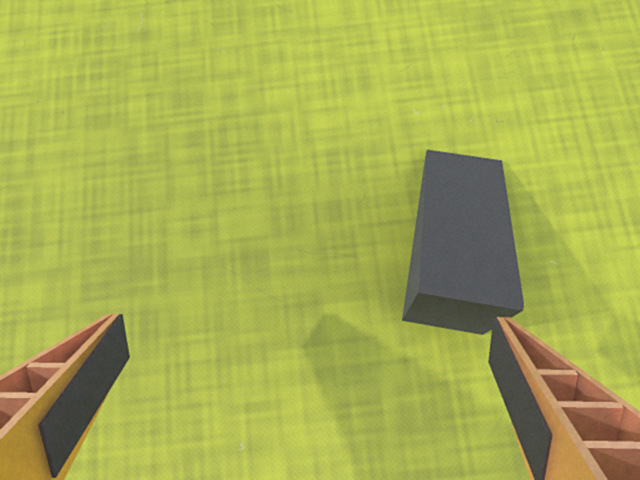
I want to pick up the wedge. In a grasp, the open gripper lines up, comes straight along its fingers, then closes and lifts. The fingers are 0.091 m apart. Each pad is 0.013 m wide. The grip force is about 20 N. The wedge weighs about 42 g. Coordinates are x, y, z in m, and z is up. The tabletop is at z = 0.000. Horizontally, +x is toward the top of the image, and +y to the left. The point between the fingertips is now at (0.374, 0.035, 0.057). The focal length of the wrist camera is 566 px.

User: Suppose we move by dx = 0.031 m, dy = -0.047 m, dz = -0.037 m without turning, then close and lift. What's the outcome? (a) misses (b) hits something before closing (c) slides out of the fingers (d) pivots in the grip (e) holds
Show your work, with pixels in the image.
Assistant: Open fingertips: (319, 257) and (602, 258)
Their height above the table: 0.020 m
Way in: clear.
The fingers overlap it by 0.035 m from their tips.
Width at the pads: 0.031 m
Once gripped, the pads press on it head-on.
Weight: about 42 g
Center of mass: (458, 251)
The pads can hold that.
Answer: e
